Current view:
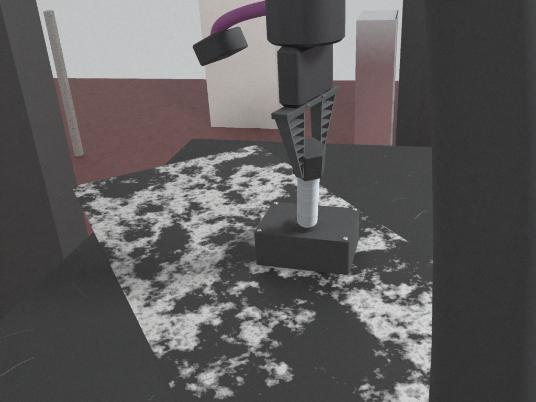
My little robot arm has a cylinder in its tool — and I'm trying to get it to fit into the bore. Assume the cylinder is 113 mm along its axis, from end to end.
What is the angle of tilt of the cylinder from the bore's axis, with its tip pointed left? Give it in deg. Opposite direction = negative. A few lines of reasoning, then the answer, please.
Tip at (307, 221)
50 mm back along its center line: (308, 190)
If it were straight, that would be at (306, 182)
The difference has a component of 1.7 px right
At about 0.9 px/mm, that's 1.7 / 0.9 = 1.9 mm
Its back end leans asin(1.9 / 50) = 2° that way, so its tip points left
=> 2
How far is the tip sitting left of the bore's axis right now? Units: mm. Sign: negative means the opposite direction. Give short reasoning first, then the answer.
Tip at (307, 221), bore at (303, 219)
Gap along the axis ≈ 3.6 mm
Pushed straight in, it lands at (307, 223)
Its miss has a component of 3.7 px right
Scale that way ≈ 0.85 px/mm
Offset = 3.7 / 0.85 = 4.4 mm
=> -4.4
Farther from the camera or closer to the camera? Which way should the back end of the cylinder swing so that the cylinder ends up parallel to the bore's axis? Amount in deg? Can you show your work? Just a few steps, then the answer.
If it were straight, the cylinder would be seen about 62° from end-on
It's seen about 42° from end-on
Its back end leans 62 - 42 = 20° closer to the camera, so its tip points farther from the camera
=> farther, 20°
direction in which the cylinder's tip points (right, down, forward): [0.03, 0.69, 0.72]
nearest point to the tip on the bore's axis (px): (303, 217)
